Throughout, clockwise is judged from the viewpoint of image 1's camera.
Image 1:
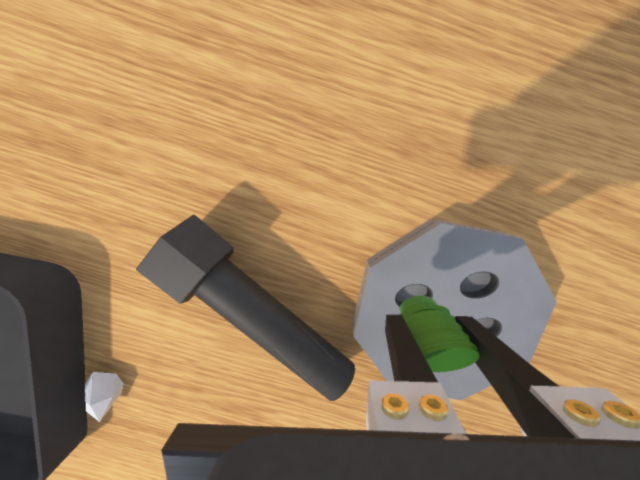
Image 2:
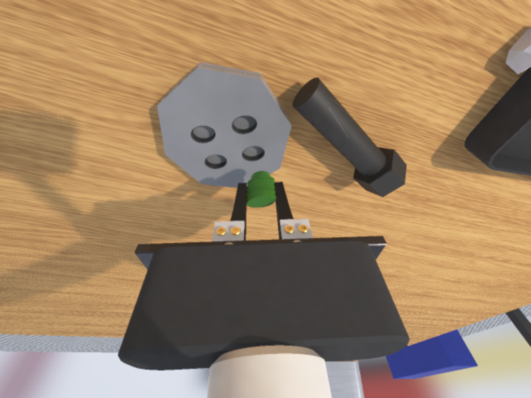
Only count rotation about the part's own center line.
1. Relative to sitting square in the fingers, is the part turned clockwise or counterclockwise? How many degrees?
counterclockwise, 11°

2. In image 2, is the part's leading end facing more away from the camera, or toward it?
away

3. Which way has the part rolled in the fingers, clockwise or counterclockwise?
counterclockwise
